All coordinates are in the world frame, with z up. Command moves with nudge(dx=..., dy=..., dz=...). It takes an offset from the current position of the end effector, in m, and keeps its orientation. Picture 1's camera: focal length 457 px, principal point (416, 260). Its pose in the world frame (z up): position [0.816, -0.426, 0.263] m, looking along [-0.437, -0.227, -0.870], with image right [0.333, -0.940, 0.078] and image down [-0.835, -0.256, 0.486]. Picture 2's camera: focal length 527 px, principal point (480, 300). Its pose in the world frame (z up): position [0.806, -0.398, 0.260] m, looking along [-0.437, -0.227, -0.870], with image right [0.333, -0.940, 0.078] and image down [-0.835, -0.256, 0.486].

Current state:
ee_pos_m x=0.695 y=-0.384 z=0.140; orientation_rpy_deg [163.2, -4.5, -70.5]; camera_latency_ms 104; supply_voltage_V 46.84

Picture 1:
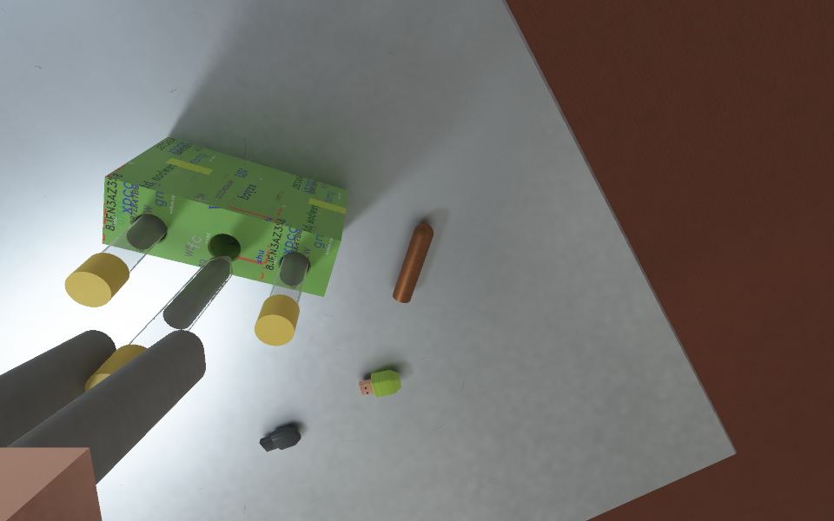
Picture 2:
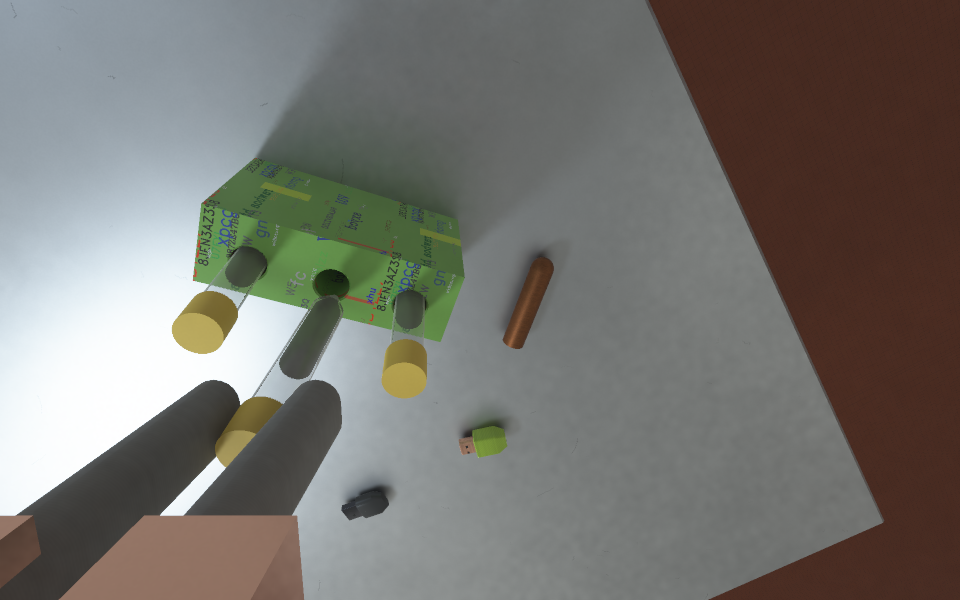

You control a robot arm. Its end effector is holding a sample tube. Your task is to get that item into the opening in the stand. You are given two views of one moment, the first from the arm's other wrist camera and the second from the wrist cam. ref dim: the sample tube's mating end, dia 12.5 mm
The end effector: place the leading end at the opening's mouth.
nudge(dx=0.005, dy=0.002, dz=0.000)
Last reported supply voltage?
46.84 V
